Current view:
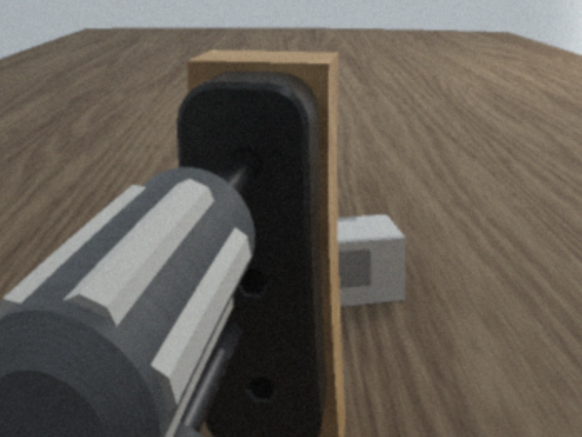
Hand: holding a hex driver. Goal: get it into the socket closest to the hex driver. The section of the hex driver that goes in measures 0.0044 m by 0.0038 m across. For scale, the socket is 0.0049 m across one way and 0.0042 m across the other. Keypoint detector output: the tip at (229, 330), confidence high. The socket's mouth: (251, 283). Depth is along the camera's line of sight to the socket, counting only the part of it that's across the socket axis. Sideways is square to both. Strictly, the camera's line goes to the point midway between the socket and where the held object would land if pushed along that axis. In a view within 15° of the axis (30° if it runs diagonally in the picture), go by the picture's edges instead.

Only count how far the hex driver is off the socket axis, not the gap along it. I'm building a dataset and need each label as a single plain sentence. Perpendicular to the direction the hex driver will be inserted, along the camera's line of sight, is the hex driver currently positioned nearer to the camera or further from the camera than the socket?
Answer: It is positioned further from the camera.

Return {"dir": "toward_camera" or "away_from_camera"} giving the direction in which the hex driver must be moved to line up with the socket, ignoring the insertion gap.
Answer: {"dir": "toward_camera"}

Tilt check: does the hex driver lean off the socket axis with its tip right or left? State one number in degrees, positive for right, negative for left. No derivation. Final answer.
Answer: 1

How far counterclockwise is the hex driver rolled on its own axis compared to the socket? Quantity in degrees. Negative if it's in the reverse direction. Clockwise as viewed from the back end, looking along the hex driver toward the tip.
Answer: 3

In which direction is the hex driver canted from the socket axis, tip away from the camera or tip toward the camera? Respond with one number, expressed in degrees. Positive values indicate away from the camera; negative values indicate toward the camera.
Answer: 0
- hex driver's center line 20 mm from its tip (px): (198, 393)
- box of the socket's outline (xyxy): [238, 270, 265, 295]
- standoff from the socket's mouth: 9.3 mm
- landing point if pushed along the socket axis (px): (240, 306)
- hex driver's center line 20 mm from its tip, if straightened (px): (200, 395)
